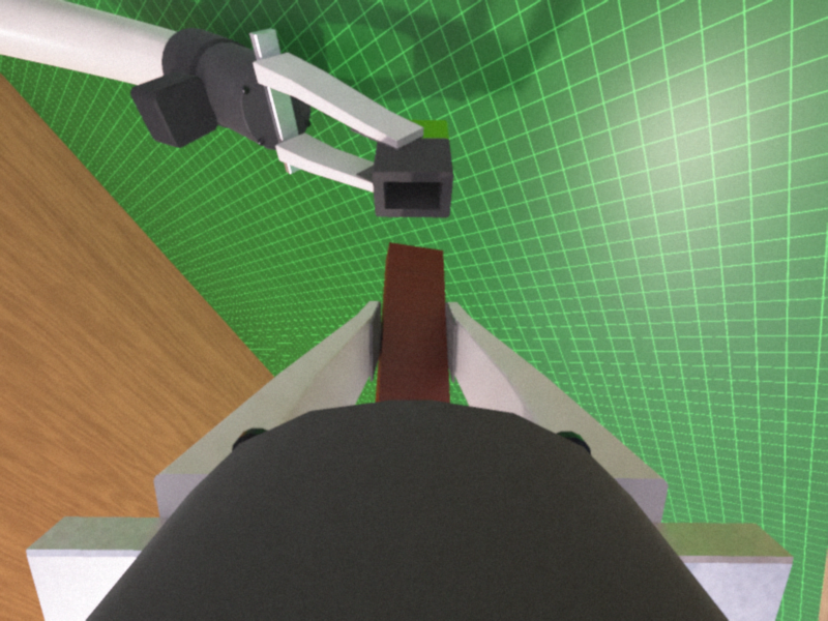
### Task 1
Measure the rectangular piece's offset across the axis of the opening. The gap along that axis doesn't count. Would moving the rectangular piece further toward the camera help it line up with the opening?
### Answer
Yes
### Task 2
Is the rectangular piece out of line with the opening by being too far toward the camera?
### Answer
No
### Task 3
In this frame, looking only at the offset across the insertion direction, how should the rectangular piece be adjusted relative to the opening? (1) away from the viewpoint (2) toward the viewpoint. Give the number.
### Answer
2
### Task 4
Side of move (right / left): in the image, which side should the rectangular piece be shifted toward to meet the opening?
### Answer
Left
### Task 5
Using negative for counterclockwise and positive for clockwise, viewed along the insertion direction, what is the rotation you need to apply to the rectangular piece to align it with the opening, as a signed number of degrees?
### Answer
-11°
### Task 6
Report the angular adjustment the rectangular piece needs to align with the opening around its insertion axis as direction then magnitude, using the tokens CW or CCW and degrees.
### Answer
CCW 11
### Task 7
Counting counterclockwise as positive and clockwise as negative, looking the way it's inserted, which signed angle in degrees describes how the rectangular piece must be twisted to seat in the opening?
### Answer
11°
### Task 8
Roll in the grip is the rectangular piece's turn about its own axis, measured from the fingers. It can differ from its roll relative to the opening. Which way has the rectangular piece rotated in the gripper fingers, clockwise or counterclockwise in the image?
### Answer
Clockwise
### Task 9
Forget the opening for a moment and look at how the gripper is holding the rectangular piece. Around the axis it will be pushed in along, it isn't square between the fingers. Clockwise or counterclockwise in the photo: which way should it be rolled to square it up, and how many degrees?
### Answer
counterclockwise, 11 degrees
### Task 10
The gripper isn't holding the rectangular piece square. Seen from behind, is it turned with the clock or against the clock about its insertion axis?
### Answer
It's turned with the clock.
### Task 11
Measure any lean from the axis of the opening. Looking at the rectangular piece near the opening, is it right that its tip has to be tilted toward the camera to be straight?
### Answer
No
